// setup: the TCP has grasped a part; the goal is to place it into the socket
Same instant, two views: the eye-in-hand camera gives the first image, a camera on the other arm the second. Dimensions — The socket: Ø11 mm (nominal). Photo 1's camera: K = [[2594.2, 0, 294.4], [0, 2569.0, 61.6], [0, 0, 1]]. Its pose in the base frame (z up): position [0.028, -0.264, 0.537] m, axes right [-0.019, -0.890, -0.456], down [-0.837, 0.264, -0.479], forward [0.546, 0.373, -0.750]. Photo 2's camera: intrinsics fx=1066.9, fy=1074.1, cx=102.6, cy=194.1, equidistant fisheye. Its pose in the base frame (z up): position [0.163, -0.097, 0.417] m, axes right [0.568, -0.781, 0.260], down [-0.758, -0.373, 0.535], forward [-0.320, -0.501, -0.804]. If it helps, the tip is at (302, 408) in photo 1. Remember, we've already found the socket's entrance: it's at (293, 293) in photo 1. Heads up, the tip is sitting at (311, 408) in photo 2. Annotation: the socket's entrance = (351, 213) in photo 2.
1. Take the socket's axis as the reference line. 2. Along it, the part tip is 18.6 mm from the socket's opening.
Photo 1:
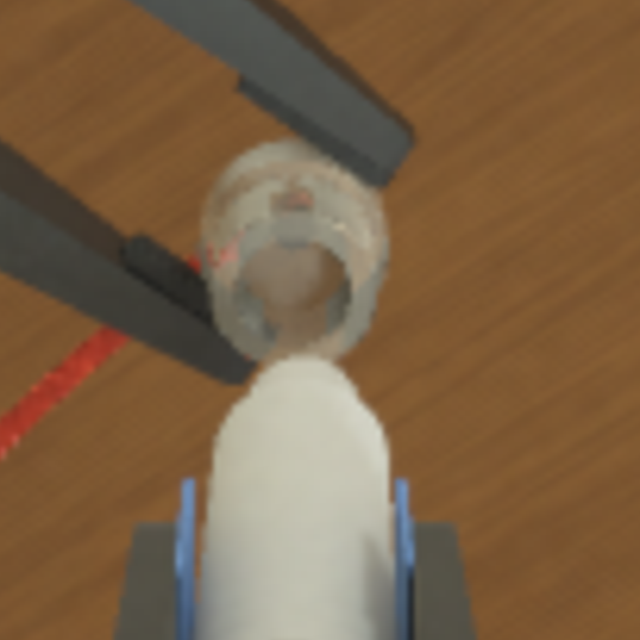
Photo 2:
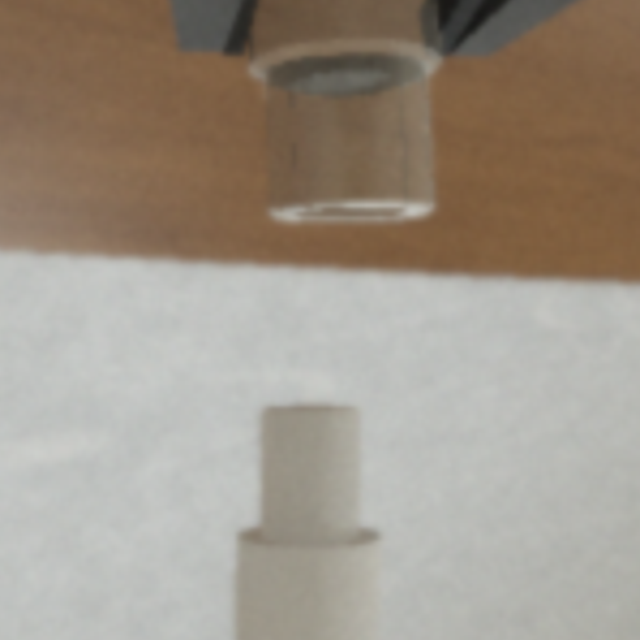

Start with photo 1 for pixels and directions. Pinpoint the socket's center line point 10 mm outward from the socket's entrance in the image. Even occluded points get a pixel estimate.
(293, 325)

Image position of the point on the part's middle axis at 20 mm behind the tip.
(299, 494)

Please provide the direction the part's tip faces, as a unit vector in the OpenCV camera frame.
[0.01, -0.22, 0.98]

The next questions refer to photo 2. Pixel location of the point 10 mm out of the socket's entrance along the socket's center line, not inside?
(353, 318)

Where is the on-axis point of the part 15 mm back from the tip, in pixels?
(308, 559)

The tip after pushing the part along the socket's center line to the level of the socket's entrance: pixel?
(308, 217)

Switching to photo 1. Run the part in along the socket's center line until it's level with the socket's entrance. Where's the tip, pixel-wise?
(302, 342)

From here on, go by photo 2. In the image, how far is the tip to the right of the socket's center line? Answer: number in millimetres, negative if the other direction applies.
-4.2

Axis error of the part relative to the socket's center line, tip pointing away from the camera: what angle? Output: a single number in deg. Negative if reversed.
1

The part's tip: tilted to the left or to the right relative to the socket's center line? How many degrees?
right, 1°

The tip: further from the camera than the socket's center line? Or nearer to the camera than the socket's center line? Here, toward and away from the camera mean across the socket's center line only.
further

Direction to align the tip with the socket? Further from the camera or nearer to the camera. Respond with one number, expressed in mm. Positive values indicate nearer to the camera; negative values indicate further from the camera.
2.6

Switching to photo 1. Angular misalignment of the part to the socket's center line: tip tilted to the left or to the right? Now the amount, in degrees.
right, 1°

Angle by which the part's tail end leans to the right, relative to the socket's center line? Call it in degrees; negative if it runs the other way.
-1
